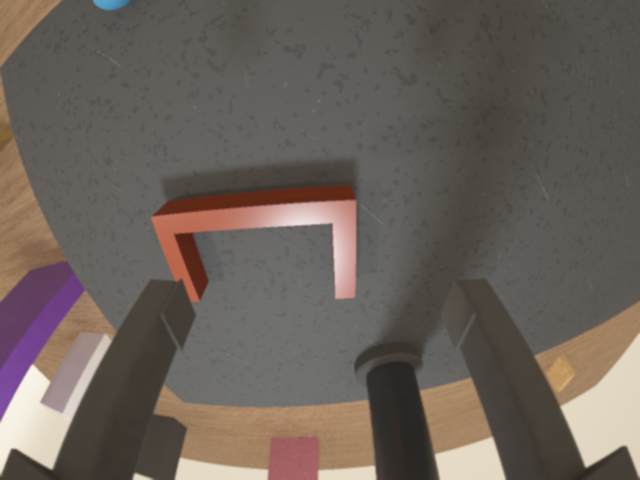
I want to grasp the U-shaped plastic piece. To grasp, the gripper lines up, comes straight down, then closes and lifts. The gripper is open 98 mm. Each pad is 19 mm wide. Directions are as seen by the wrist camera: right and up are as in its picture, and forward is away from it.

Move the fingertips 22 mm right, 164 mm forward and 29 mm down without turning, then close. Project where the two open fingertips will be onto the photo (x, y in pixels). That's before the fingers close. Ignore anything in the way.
[291, 293] and [392, 292]

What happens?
The fingers miss it, and close on air.

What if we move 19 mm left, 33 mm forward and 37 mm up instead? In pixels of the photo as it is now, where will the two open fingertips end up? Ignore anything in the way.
[184, 211] and [380, 208]

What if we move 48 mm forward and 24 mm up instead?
[228, 236] and [408, 236]
